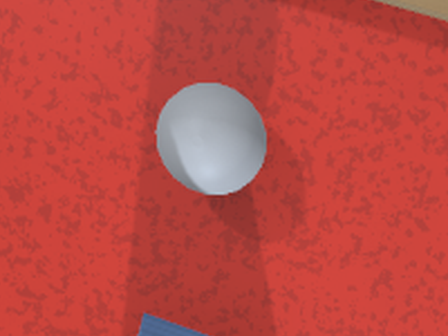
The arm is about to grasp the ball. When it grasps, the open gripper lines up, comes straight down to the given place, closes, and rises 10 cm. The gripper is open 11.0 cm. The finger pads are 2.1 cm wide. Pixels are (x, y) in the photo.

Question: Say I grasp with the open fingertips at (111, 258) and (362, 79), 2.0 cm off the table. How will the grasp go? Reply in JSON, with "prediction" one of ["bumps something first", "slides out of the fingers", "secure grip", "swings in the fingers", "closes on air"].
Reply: {"prediction": "secure grip"}
